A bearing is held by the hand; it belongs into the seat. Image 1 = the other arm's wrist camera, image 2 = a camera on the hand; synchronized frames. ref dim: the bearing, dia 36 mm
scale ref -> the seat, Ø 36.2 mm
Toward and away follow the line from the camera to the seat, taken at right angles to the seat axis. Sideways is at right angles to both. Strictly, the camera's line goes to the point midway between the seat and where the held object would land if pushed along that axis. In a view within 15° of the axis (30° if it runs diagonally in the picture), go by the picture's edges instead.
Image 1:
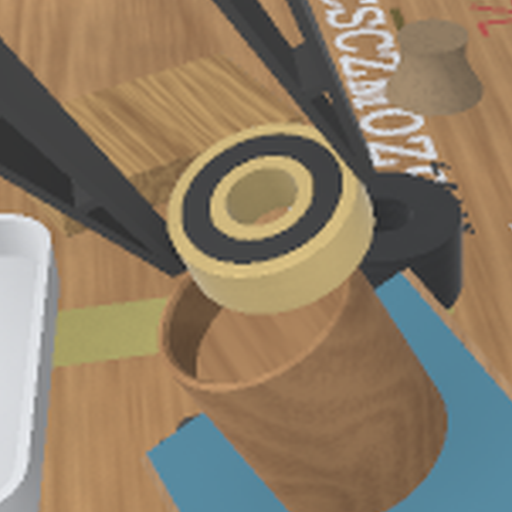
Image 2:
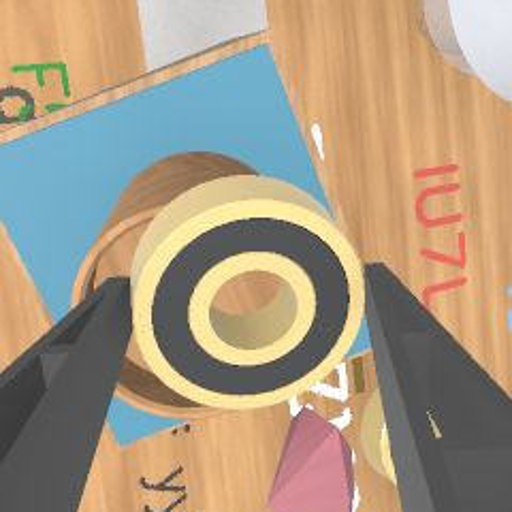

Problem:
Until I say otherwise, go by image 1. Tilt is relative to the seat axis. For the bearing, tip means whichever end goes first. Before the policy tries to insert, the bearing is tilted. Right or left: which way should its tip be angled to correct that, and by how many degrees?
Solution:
Right, 5 degrees
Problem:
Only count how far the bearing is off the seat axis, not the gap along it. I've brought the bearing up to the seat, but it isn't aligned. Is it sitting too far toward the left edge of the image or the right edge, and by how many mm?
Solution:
The right edge, 11.4 mm
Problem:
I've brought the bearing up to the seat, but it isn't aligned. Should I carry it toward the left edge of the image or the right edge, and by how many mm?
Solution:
The left edge, 11.4 mm
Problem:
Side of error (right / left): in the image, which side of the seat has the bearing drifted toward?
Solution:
Right
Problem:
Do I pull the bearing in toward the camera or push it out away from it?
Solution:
Pull it in toward the camera, 5.0 mm.
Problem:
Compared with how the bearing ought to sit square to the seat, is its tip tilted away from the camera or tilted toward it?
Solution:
Away from the camera
